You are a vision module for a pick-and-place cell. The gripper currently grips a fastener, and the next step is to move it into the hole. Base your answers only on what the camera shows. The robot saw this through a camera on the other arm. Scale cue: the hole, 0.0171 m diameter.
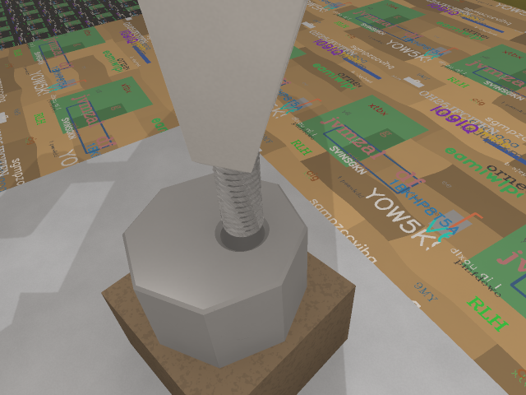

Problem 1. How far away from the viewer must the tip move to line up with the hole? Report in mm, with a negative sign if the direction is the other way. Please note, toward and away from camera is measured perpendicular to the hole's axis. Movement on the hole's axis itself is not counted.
-2.4
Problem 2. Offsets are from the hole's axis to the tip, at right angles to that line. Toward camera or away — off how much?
2.4 mm away from the camera.
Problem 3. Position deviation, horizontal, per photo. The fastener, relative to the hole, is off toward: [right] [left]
Right
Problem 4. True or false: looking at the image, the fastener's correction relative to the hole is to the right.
False
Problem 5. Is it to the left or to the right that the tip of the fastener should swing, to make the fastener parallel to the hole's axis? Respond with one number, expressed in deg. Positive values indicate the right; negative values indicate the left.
+1
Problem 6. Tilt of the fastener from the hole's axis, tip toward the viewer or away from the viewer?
Away
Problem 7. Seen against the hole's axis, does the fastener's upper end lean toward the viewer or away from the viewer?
Toward
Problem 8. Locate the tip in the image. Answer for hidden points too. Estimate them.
(242, 222)
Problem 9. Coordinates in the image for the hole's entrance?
(242, 230)
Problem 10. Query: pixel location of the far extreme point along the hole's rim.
(239, 214)
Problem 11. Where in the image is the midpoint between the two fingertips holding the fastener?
(237, 131)
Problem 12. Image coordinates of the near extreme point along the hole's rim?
(244, 247)
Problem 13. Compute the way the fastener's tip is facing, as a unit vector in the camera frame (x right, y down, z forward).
[0.04, 0.69, 0.72]
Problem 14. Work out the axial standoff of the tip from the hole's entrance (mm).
2.0 mm
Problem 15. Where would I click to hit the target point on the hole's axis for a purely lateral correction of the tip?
(241, 226)
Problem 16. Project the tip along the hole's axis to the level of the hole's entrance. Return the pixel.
(243, 225)
